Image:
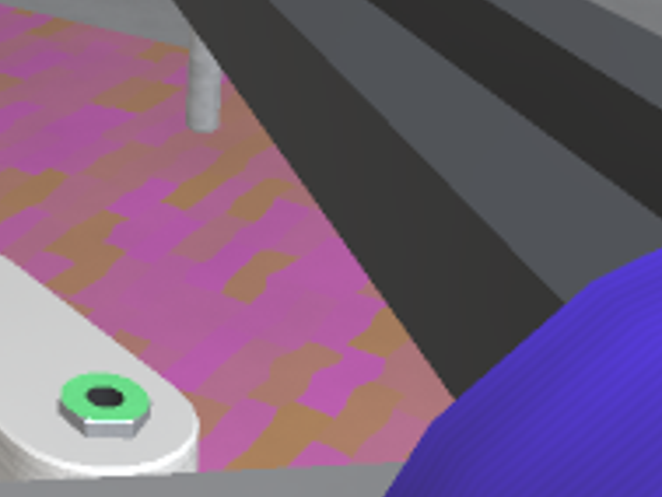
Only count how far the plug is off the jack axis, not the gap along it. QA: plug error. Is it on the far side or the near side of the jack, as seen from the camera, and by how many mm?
Far side, 18.5 mm

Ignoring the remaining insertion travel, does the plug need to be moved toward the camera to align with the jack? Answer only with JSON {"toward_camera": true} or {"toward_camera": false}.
{"toward_camera": true}

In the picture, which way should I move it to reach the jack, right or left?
left
